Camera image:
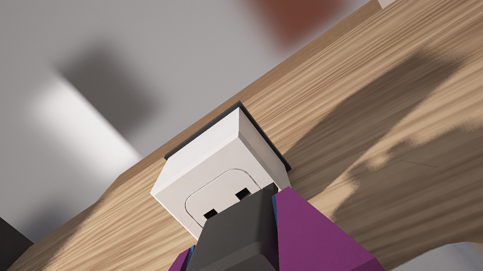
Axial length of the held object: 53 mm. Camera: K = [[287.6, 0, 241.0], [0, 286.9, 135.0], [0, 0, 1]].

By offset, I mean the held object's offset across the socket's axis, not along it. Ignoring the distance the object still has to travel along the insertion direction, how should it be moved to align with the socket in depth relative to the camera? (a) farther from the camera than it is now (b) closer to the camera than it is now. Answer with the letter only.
a
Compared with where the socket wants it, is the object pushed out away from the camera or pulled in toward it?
Pulled in
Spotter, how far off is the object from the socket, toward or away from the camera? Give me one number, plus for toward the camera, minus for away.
+11.7 mm
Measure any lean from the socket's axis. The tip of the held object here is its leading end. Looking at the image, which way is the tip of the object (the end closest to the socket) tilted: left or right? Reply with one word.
right
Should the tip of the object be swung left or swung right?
It should be swung left.
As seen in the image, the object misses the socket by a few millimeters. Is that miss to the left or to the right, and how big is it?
To the right, 12.9 mm
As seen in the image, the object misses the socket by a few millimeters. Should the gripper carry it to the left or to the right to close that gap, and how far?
To the left, 12.9 mm
